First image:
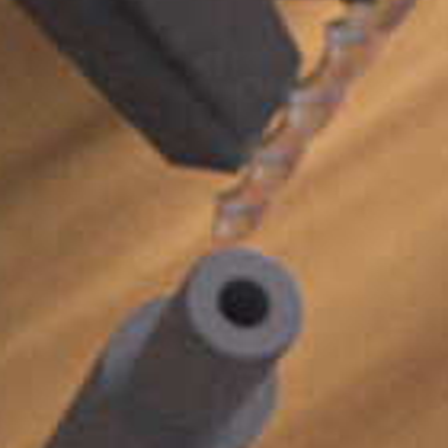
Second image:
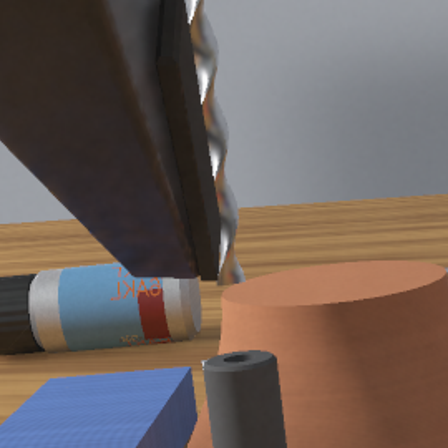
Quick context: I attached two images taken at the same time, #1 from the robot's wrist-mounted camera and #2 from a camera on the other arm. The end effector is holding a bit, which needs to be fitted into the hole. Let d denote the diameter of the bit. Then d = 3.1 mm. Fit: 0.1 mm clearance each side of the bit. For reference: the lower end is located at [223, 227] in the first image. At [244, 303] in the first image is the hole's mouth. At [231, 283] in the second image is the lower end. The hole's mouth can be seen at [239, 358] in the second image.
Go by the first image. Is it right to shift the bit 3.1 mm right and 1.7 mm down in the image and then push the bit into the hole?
Yes. It's already straight, so go ahead.

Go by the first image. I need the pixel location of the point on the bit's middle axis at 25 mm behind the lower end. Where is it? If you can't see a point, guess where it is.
[343, 51]

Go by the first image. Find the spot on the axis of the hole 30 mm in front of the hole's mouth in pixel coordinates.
[384, 110]

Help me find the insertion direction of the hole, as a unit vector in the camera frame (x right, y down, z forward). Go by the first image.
[-0.04, 0.37, 0.93]

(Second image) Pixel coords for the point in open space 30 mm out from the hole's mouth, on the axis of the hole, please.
[203, 61]

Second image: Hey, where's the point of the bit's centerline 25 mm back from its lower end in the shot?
[199, 24]

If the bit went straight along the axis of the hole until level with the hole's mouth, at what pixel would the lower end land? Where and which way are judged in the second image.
[241, 366]

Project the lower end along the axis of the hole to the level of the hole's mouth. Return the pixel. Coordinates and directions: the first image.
[191, 276]
